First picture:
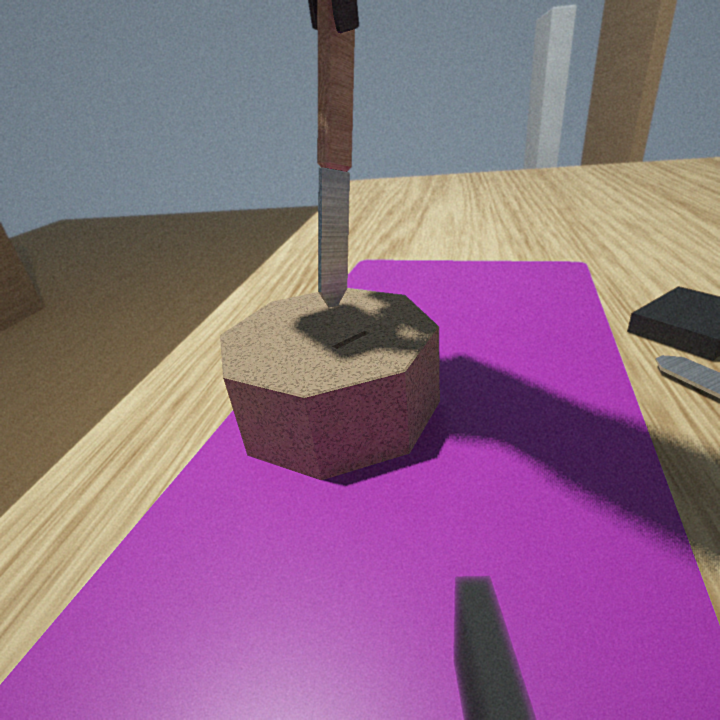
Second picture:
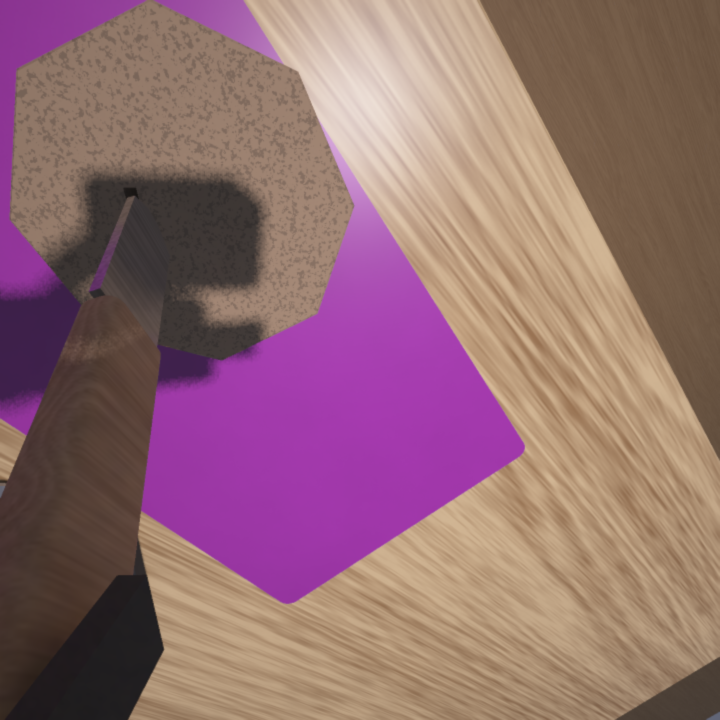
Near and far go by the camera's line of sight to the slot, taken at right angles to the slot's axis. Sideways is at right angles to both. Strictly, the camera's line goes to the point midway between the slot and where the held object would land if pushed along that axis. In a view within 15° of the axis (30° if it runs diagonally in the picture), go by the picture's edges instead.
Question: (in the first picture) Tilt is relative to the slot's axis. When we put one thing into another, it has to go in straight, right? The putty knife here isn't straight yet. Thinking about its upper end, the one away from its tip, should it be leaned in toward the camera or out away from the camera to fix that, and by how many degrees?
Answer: In toward the camera, 14 degrees.
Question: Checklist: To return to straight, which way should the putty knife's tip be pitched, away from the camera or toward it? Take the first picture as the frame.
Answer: The tip should be pitched 14° away from the camera.
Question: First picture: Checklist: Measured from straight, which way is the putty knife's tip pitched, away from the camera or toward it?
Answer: The tip is pitched 14° toward the camera.
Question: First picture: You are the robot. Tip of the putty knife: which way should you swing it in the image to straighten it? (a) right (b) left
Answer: a
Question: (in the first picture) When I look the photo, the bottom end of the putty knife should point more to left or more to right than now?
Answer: right
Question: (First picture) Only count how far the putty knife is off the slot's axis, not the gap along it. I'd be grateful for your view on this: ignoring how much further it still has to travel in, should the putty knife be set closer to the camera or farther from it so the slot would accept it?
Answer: closer
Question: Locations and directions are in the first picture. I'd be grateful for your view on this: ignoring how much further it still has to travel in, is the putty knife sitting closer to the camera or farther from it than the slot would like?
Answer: farther
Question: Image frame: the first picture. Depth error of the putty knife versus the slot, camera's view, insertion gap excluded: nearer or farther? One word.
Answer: farther
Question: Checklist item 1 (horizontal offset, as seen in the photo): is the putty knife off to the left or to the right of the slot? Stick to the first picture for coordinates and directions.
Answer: Left
